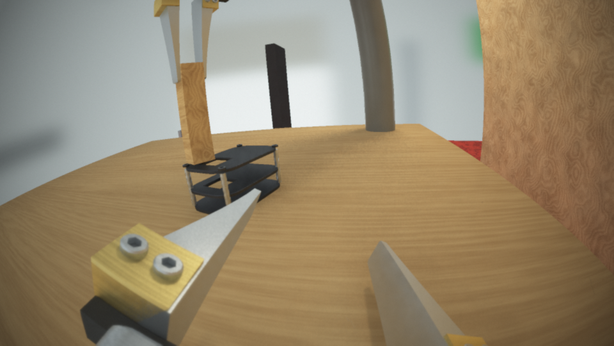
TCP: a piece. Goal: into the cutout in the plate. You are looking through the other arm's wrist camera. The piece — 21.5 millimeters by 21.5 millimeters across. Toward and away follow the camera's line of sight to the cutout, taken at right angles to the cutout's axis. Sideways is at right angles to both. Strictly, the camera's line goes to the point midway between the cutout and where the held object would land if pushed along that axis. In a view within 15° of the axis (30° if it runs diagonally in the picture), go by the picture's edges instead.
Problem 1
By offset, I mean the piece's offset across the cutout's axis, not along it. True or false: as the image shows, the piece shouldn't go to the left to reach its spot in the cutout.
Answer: True
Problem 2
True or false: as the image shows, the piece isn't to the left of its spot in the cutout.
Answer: False
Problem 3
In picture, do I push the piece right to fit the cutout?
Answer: Yes
